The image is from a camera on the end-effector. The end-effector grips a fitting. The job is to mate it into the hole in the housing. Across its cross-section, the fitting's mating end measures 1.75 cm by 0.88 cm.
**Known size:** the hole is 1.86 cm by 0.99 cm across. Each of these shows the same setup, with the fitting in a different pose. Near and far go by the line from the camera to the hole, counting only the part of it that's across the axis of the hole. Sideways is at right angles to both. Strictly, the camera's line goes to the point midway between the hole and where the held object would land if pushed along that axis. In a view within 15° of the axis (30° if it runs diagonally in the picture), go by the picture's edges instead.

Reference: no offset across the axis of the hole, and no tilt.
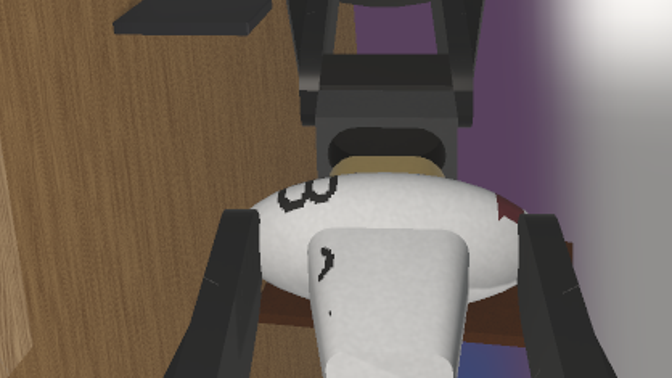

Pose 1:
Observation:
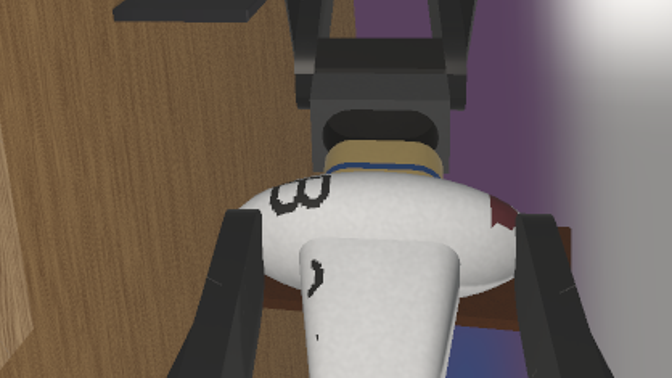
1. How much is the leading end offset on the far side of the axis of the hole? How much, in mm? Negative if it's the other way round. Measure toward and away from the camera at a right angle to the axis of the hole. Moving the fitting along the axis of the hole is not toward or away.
-1.7
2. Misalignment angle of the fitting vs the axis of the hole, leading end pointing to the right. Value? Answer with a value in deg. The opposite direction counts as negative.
1.7
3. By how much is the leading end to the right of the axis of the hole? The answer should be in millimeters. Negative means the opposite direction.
0.5
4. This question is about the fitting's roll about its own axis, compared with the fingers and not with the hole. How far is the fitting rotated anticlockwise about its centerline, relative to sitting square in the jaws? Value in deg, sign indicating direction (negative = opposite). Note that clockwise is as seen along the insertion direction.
0.2
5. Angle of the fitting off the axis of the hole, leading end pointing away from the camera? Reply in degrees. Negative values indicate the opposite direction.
-10.0
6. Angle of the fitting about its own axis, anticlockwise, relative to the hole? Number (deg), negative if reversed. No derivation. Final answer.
0.0
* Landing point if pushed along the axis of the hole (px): x=383, y=127

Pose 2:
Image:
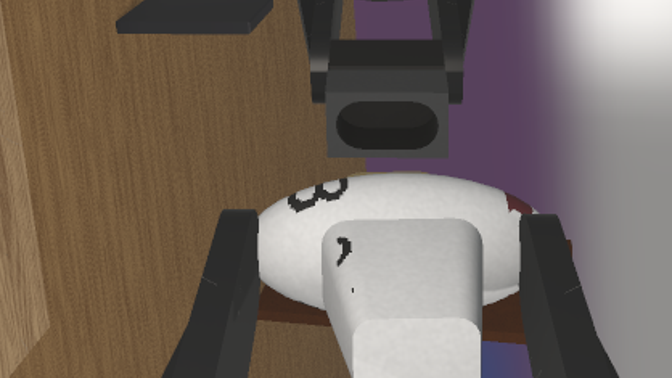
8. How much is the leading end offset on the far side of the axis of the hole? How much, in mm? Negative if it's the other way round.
-4.9
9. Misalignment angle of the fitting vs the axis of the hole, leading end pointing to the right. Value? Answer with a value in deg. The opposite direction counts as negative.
-3.7
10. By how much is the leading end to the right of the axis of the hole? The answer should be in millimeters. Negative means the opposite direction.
0.3
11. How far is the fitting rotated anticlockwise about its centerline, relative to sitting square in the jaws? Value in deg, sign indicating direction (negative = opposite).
0.3
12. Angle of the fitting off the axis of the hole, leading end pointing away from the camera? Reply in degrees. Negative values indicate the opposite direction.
9.5
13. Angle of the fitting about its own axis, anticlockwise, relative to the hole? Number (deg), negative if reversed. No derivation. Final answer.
0.0
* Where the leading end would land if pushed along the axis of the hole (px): x=388, y=101

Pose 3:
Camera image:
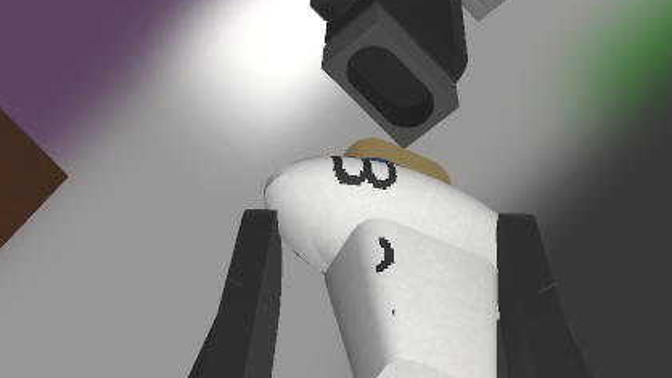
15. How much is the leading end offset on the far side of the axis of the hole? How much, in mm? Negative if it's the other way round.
-1.7
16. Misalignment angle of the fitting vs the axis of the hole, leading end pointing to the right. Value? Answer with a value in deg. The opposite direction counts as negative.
-4.4
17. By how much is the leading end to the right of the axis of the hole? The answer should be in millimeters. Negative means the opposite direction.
0.5
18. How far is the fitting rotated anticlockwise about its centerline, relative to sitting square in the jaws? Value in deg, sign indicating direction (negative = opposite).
-29.4
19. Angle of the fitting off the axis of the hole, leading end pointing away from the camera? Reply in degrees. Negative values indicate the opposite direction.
-5.4
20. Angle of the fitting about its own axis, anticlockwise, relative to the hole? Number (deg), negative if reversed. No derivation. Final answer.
19.4
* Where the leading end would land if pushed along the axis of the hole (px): x=392, y=79

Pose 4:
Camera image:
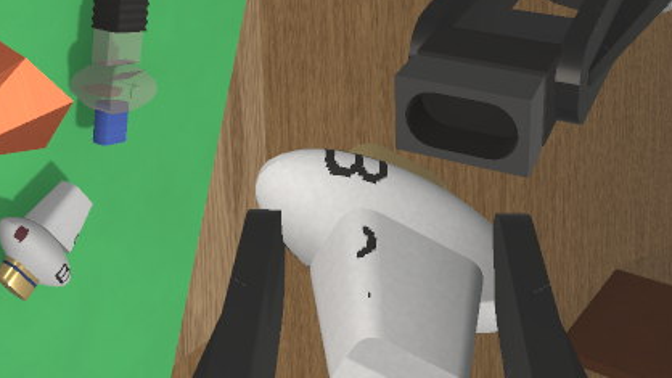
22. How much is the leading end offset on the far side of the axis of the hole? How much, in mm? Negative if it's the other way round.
6.0
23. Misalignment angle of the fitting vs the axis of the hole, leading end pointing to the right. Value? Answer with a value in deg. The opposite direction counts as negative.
-19.8
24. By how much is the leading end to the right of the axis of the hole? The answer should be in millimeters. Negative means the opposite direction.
-3.4
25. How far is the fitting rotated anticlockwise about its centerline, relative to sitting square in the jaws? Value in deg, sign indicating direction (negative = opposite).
-30.6
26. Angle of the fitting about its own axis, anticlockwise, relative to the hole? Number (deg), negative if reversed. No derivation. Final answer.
-30.6
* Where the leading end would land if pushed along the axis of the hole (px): x=424, y=138

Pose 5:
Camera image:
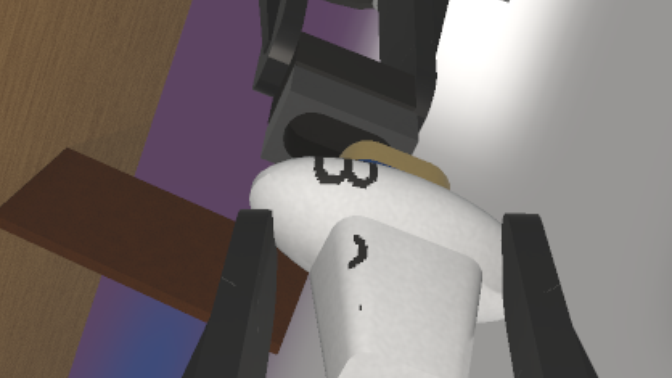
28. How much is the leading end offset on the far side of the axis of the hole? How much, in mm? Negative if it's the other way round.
-1.9
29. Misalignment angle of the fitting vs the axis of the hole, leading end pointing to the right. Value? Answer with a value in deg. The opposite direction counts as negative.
0.2
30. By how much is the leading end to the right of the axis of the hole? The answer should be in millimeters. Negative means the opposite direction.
8.6
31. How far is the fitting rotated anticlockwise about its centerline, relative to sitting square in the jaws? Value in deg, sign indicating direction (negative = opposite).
-24.5
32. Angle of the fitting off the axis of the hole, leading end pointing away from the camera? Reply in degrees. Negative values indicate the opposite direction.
-3.6
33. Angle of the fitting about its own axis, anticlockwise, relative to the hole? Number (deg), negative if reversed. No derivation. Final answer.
-0.8
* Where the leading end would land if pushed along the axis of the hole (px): x=392, y=141
